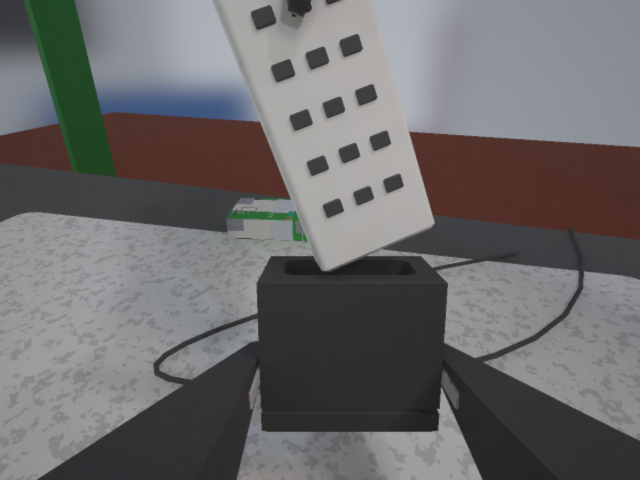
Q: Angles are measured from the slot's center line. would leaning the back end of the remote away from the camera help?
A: yes

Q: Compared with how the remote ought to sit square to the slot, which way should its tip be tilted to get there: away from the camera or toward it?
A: Toward it

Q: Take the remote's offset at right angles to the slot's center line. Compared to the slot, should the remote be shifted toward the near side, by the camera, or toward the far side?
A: Toward the far side, 3.3 mm.

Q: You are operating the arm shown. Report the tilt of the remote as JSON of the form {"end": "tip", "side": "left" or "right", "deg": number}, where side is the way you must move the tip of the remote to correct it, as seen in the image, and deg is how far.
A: {"end": "tip", "side": "left", "deg": 19}

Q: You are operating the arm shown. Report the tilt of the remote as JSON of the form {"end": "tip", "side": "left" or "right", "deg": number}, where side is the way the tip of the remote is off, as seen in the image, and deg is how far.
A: {"end": "tip", "side": "right", "deg": 19}

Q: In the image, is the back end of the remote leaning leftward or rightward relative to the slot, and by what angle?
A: Leftward, 19°

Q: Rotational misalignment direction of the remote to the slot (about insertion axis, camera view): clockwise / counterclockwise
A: counterclockwise

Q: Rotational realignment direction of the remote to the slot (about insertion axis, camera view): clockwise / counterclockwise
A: clockwise

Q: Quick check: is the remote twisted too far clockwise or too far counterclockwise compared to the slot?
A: counterclockwise

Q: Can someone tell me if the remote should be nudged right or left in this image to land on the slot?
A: It should be nudged left.

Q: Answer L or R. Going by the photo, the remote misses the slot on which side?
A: R
